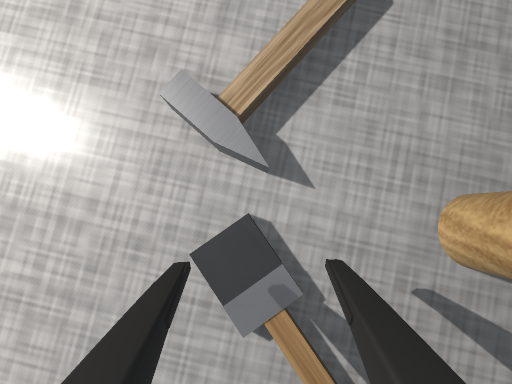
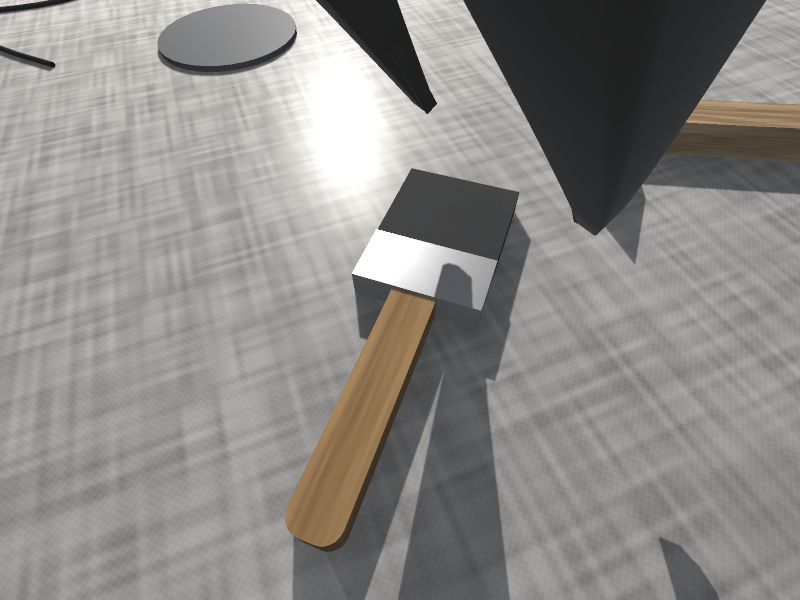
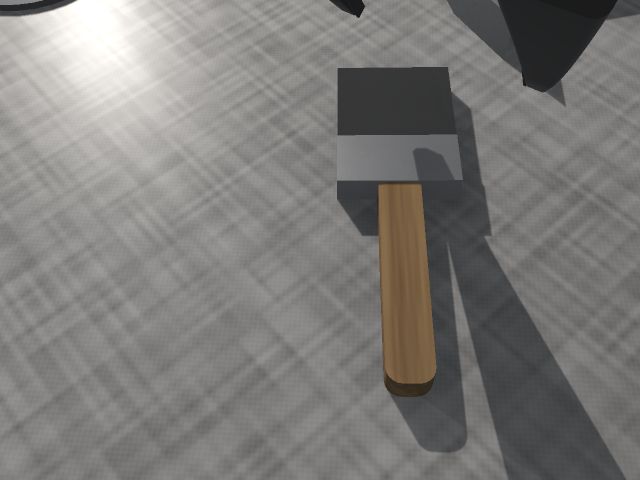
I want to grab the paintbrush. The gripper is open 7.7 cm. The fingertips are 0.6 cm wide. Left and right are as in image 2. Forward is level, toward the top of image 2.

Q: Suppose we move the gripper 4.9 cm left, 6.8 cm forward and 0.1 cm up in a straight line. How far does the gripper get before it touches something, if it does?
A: All the way
